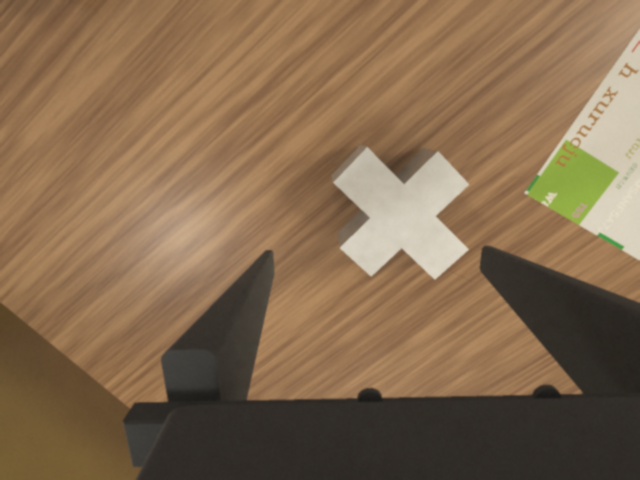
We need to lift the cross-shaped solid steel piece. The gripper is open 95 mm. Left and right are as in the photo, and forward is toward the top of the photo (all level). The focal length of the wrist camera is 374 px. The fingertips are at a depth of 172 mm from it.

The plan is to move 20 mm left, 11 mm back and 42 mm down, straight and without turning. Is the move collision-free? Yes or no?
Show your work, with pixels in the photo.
Path of the gripper's tip: (377, 260) to (330, 252)
Height above the table: 61 mm to 19 mm
After 39 mm, a finger hits the cross-shaped solid steel piece at (423, 261).
Answer: No
